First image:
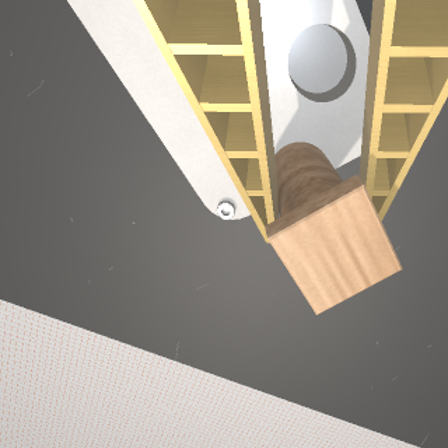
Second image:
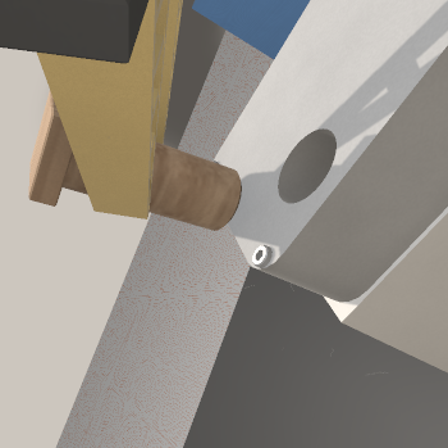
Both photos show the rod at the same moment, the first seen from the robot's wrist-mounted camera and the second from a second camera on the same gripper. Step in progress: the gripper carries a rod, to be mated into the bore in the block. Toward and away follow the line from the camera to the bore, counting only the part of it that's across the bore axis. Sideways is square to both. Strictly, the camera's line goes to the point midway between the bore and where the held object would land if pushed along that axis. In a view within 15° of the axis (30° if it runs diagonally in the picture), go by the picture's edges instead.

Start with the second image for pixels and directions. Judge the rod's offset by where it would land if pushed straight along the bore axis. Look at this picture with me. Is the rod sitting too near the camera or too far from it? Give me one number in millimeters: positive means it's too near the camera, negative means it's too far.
-27 mm
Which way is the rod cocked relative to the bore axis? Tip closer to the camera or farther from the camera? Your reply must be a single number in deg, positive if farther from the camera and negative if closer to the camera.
3
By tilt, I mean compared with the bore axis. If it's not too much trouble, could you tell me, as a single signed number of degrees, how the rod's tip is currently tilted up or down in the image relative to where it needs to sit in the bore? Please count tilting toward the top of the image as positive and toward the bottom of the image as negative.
+6°
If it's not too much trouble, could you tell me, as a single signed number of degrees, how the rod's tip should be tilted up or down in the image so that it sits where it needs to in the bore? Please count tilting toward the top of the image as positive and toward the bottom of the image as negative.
-6°
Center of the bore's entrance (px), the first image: (322, 64)
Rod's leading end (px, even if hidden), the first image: (299, 173)
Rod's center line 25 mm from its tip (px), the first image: (312, 199)
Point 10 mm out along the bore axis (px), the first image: (325, 67)
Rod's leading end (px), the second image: (225, 201)
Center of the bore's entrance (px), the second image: (305, 166)
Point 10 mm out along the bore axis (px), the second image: (276, 151)
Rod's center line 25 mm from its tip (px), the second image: (157, 179)
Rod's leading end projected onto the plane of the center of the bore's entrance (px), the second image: (233, 204)
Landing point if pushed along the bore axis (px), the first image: (298, 170)
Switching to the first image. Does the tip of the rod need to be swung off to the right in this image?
Yes.
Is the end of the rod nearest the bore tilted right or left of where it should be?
left
